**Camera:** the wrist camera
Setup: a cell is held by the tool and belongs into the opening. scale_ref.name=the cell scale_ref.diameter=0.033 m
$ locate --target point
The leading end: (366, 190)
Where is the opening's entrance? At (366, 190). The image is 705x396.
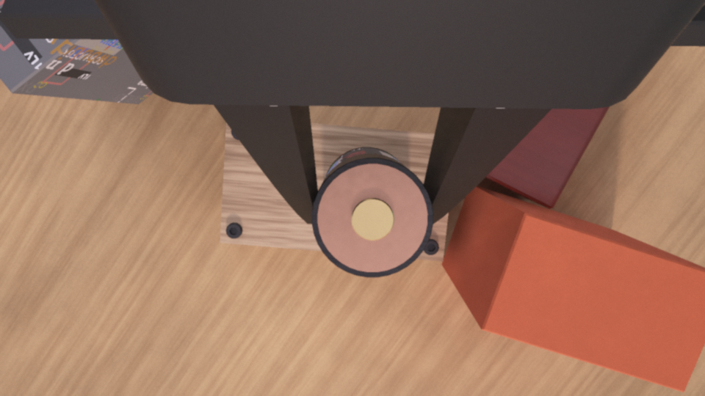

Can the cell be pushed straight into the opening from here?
Yes. It's lined up and straight, so slide it straight in.
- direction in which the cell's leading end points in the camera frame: [0.00, -0.14, 0.99]
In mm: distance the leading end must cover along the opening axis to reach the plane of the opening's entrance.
Hard to tell when looking along the axis: roughly 0 to 6 mm. A side view would settle it.
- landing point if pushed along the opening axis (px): (366, 190)
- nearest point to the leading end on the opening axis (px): (366, 191)
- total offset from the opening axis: 0.1 mm
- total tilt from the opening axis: 0°
